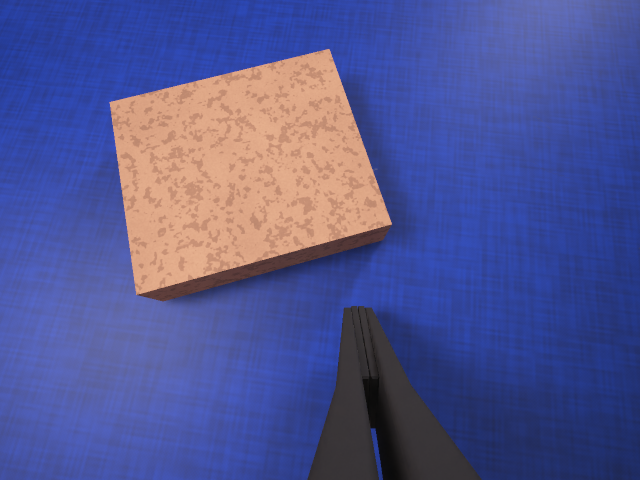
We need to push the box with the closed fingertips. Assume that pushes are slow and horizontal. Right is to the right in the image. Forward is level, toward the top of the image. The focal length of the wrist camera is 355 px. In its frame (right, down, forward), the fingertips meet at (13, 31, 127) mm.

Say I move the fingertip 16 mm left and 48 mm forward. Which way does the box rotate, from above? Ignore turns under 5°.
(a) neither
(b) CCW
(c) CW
b

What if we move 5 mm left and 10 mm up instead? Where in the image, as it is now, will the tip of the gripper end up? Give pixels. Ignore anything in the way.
(344, 325)

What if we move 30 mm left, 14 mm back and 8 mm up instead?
(268, 370)

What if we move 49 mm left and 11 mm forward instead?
(221, 297)
